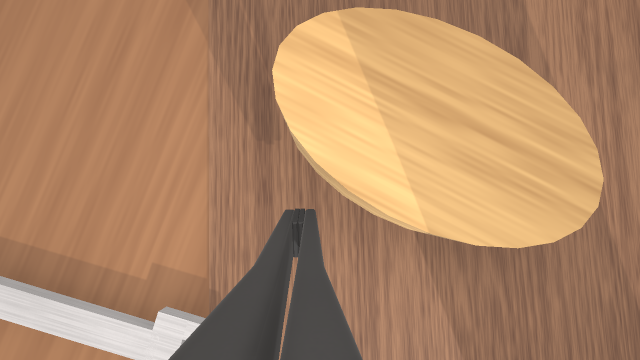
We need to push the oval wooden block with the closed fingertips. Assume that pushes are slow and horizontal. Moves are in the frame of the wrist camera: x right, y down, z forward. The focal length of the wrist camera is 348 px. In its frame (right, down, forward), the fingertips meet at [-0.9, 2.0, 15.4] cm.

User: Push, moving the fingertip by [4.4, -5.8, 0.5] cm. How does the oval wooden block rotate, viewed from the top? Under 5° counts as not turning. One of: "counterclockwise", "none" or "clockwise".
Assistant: clockwise

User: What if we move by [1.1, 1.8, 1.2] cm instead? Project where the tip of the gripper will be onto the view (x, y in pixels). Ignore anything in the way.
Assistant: [325, 258]
